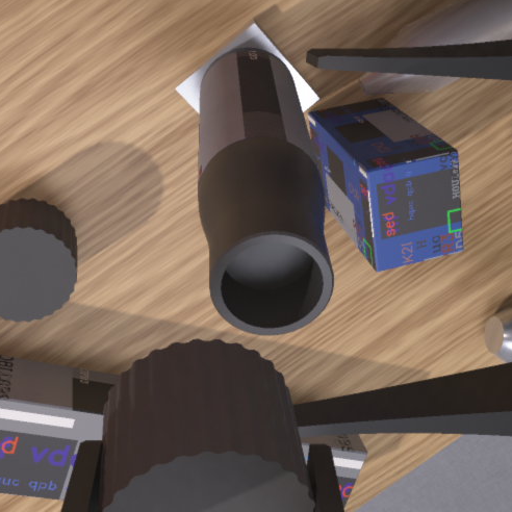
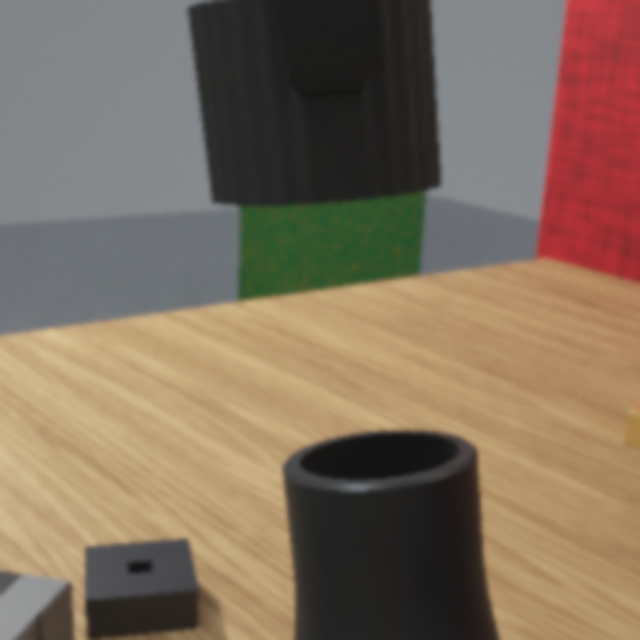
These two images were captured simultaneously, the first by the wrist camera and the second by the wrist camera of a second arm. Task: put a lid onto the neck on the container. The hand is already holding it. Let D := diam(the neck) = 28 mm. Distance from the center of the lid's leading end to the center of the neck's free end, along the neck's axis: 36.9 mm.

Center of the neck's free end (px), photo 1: (272, 286)
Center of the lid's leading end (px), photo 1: (198, 413)
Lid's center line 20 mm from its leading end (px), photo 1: (205, 499)
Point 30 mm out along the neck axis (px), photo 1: (283, 374)
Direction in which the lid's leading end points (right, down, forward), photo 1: [-0.17, -0.47, 0.87]
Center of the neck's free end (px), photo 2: (379, 454)
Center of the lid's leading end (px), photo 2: (327, 192)
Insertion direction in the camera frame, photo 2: [0.07, 0.97, 0.23]
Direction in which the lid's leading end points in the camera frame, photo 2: [0.06, 0.95, 0.30]
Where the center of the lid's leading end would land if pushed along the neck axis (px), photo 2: (349, 429)
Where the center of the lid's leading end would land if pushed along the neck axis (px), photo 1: (200, 297)

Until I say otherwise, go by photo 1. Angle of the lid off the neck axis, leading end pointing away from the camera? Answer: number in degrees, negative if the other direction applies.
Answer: 0

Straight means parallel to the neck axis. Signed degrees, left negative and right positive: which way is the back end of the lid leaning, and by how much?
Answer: +4°

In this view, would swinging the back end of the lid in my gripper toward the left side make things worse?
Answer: No

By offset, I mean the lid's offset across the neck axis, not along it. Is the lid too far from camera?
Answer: Yes

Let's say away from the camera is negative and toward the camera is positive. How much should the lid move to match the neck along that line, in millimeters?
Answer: +2 mm

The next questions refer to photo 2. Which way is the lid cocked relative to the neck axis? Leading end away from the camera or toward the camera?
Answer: Away

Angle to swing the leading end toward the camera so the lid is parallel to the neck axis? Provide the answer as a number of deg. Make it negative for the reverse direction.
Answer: 4
